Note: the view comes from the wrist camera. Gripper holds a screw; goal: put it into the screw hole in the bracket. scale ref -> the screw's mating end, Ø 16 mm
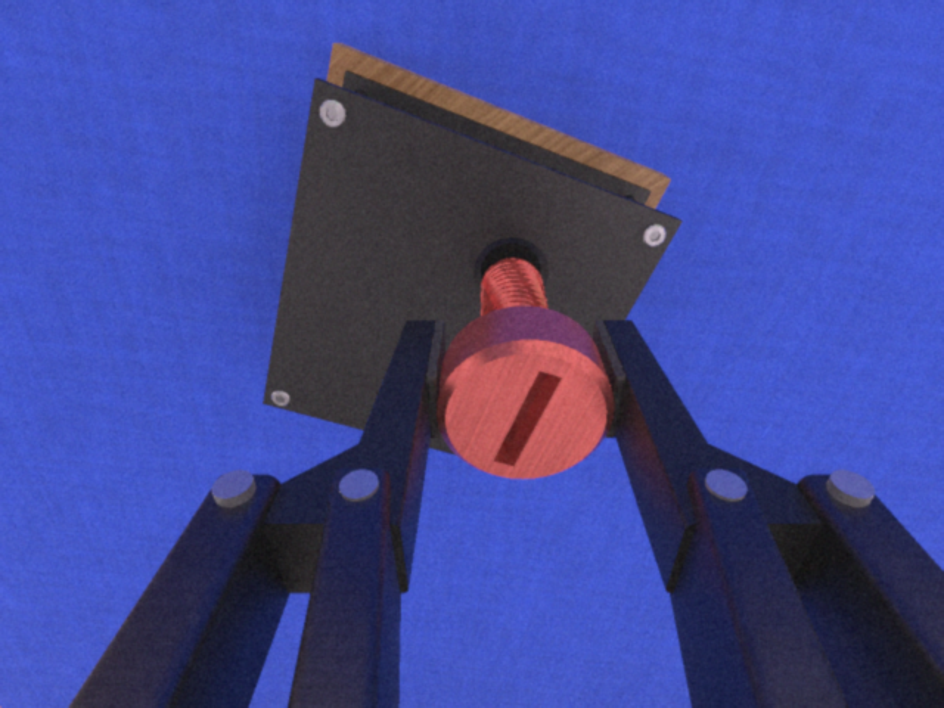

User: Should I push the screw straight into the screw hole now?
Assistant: Yes. It's lined up and straight, so slide it straight in.

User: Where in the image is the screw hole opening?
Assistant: [510, 274]

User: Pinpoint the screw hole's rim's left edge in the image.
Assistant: [480, 277]

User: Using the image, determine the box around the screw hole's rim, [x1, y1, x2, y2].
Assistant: [480, 244, 541, 301]

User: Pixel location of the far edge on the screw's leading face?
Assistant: [514, 310]

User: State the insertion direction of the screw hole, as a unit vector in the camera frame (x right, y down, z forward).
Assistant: [0.00, -0.54, 0.84]

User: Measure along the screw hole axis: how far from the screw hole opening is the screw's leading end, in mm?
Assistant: 8.1 mm

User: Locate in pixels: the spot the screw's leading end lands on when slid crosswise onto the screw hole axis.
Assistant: [512, 286]

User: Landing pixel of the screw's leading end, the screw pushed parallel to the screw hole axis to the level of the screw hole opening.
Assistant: [510, 273]
